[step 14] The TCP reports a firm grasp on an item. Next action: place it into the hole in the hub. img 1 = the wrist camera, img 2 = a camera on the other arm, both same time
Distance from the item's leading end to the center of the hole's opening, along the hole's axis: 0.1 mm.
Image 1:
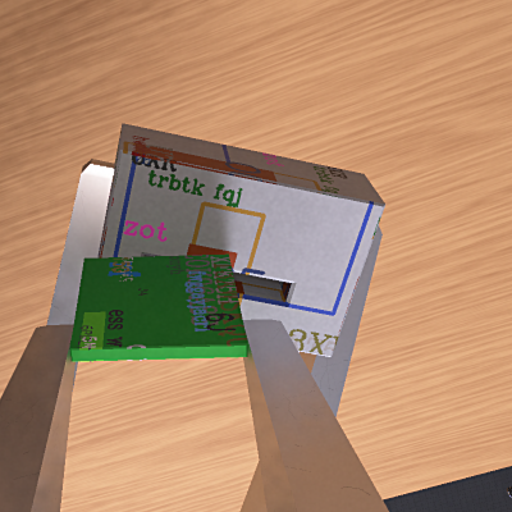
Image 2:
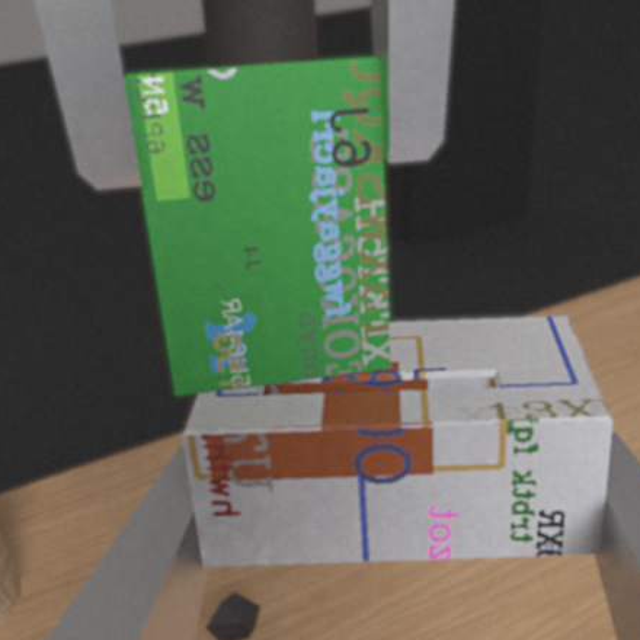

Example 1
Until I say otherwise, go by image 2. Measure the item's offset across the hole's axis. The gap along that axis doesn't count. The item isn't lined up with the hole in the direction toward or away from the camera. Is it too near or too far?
Too far
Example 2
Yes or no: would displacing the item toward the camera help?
Yes
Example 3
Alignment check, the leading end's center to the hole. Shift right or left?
right
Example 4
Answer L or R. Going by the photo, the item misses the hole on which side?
L
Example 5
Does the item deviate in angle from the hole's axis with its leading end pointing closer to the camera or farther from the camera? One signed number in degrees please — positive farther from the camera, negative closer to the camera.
0
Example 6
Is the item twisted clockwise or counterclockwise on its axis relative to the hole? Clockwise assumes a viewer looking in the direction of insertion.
counterclockwise
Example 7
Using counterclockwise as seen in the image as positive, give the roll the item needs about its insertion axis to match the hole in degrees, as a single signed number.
-13
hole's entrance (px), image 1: [216, 280]
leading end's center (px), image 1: [156, 261]
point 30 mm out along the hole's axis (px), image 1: [231, 367]
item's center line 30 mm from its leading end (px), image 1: [158, 346]
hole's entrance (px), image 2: [379, 382]
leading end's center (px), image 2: [283, 379]
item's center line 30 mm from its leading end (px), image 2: [255, 89]
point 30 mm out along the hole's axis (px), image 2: [366, 89]
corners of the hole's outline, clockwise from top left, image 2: [264, 379], [493, 371], [496, 385], [261, 393]
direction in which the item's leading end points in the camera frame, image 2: [0.03, 0.84, 0.54]
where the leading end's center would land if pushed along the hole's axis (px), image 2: [284, 380]
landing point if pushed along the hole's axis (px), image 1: [156, 261]
